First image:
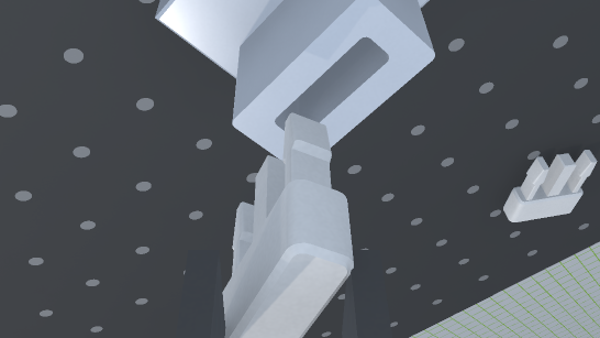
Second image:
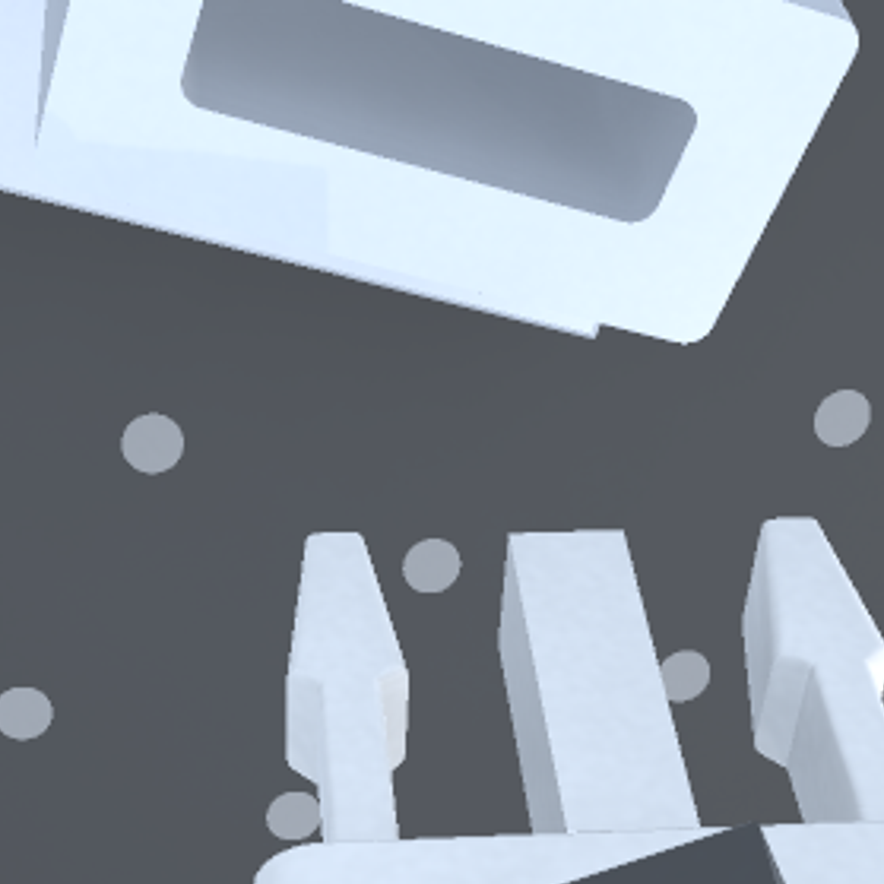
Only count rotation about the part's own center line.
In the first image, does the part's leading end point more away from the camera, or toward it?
away
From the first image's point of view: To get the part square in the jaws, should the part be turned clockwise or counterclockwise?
counterclockwise
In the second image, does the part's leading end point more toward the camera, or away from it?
away
